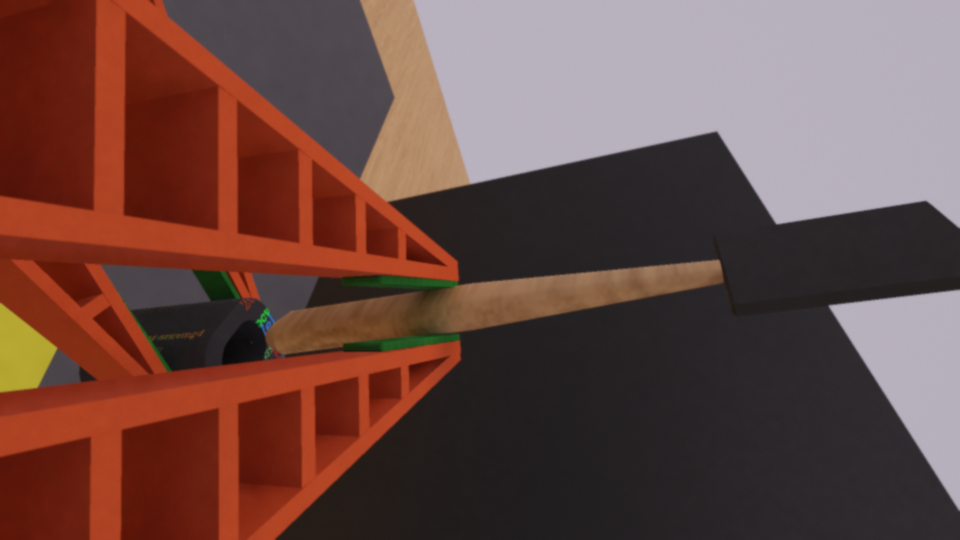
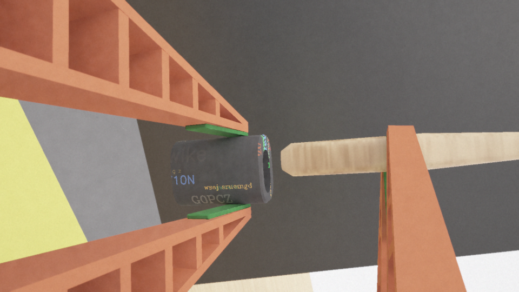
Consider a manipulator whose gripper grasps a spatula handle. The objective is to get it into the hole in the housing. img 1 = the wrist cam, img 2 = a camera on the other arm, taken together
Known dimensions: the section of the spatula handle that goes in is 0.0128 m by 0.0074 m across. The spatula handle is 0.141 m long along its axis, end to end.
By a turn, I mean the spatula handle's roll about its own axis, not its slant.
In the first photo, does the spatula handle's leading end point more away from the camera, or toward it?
Away
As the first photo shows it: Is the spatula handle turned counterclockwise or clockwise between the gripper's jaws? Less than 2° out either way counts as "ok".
Counterclockwise
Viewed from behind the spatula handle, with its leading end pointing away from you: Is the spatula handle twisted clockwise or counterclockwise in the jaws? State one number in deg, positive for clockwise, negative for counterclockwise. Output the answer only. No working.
-30
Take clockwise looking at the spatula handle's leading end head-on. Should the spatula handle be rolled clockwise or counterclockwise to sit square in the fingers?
Counterclockwise
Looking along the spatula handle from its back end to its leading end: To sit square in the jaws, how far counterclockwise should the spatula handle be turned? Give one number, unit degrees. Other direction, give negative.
-30
